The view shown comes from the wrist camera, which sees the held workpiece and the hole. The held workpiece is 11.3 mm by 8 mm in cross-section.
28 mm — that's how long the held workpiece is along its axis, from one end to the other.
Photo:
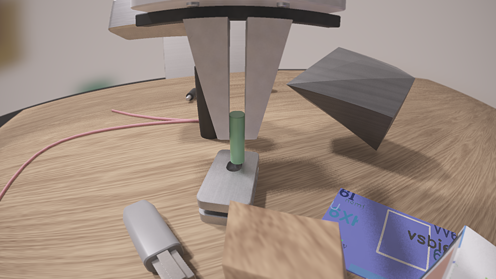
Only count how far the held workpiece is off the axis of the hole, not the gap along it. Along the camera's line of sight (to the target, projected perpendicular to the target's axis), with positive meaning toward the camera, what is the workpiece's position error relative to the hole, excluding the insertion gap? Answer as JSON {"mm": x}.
{"mm": -3.9}
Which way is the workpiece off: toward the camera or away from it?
Away from the camera, 3.9 mm.
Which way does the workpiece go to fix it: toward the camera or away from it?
Toward the camera, 3.9 mm.
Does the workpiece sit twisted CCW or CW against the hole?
It sits twisted 10° CCW.
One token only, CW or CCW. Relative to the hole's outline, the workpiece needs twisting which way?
CW
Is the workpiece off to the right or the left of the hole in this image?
The right
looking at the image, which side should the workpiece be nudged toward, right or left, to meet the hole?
left
